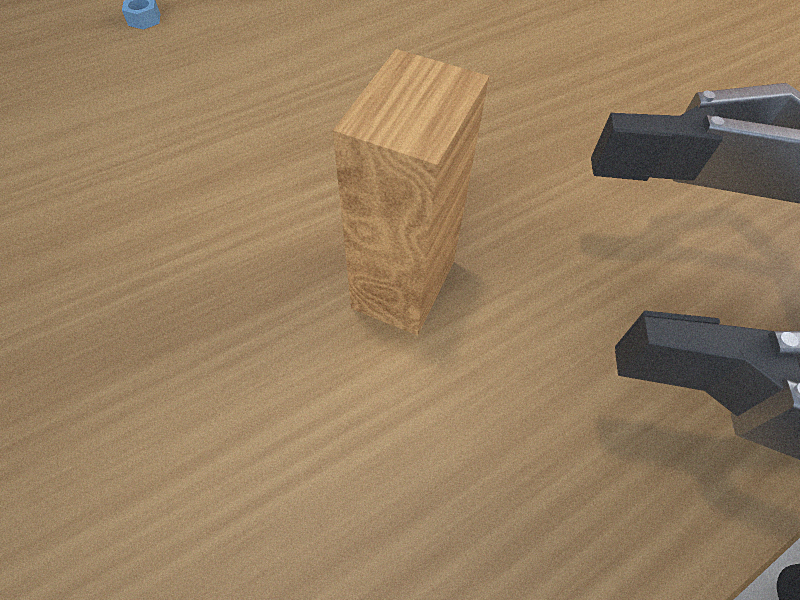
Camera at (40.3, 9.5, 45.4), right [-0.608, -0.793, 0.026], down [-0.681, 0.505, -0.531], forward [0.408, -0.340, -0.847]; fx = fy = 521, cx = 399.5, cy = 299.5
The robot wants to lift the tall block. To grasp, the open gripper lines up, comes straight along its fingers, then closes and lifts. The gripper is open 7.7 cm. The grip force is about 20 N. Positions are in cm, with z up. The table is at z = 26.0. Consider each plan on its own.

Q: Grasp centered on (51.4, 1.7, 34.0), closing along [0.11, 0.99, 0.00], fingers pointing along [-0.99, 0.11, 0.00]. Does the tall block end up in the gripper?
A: No

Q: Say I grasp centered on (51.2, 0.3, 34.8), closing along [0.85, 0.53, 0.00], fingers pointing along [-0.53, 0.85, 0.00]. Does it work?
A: Yes

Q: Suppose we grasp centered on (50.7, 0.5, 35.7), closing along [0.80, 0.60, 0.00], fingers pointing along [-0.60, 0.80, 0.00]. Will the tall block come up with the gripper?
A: Yes.

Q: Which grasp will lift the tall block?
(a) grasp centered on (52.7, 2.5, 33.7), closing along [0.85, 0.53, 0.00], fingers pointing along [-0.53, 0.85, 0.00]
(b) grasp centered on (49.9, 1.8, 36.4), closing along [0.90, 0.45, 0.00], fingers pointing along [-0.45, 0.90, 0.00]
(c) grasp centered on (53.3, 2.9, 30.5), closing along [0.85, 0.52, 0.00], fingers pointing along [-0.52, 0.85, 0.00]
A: (b)
